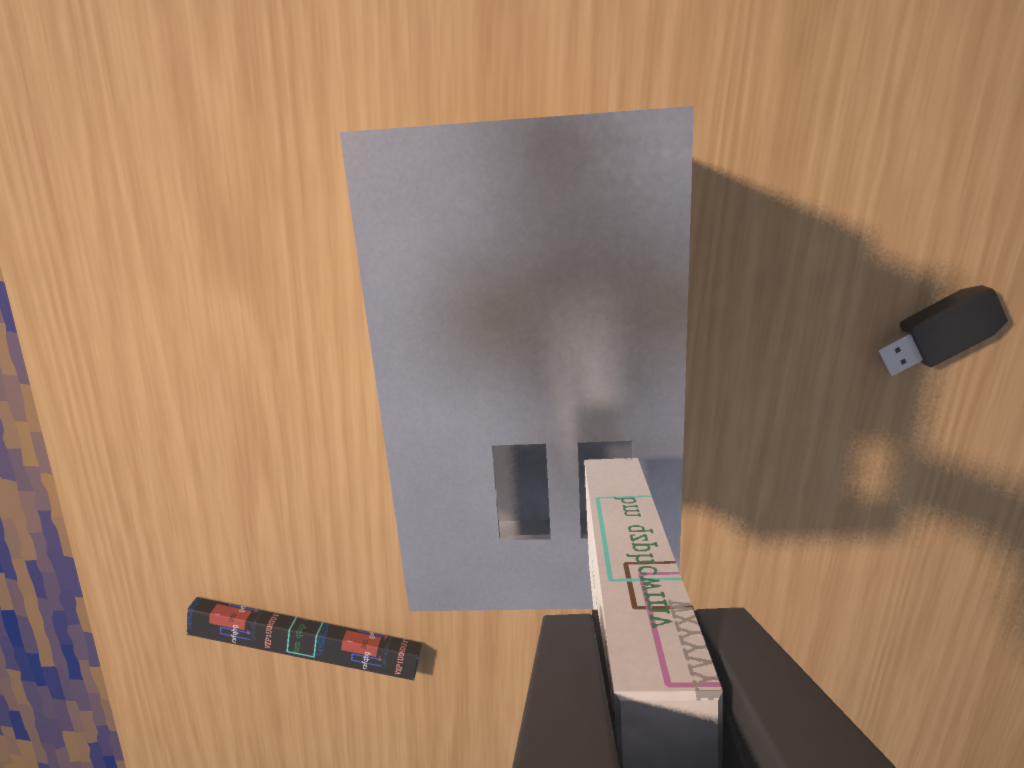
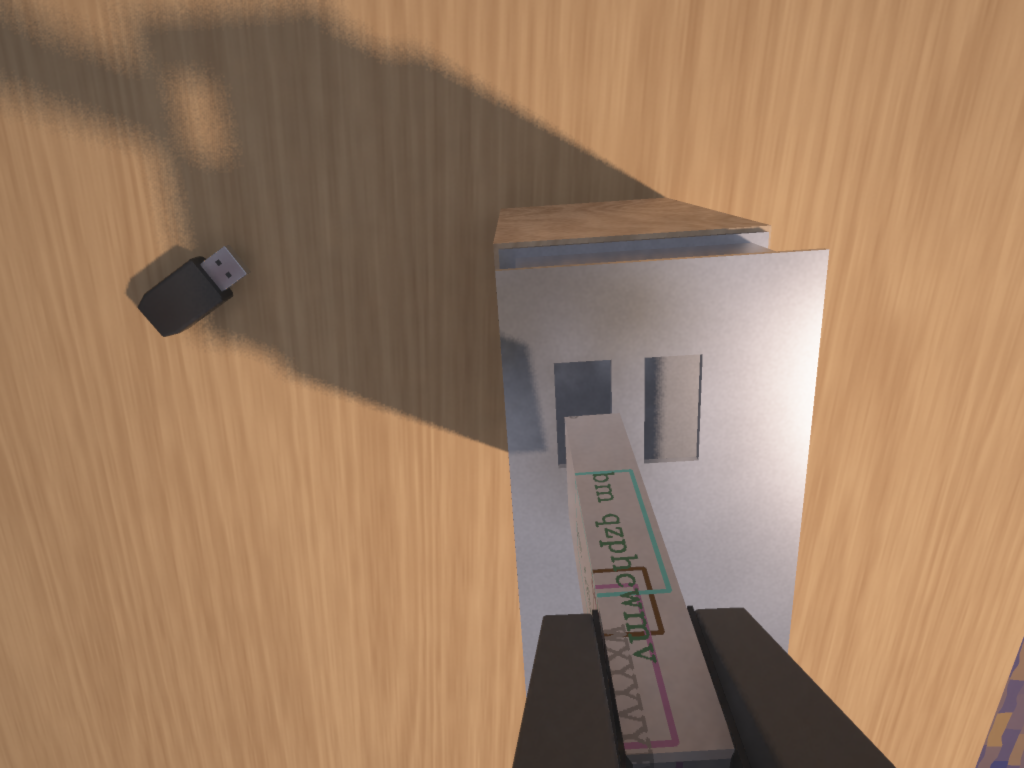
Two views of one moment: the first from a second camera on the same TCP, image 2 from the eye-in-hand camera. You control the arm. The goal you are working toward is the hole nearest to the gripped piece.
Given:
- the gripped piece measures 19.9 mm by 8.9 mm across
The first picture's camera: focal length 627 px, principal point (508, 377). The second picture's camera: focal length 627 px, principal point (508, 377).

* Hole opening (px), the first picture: (606, 491)
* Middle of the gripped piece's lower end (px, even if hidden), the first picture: (612, 511)
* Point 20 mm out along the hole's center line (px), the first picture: (616, 552)
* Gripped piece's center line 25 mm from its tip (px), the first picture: (628, 591)
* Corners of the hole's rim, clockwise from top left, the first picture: (577, 442), (633, 440), (633, 537), (580, 538)
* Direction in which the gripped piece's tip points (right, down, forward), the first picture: [0.07, -0.22, 0.97]
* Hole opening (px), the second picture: (584, 415)
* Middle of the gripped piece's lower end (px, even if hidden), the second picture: (592, 464)
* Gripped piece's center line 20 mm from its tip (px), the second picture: (611, 545)
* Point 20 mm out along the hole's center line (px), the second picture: (597, 465)
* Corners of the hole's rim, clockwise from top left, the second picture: (553, 363), (611, 359), (612, 465), (558, 468)
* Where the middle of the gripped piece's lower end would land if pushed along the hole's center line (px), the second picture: (584, 432)
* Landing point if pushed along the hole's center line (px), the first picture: (605, 475)

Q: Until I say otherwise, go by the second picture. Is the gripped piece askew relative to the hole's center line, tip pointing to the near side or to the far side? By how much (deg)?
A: 7 deg to the near side

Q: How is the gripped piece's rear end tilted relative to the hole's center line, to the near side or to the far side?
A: Far side

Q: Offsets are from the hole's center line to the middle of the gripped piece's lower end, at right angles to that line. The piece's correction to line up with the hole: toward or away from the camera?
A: Toward

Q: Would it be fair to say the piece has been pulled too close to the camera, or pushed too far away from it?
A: pushed
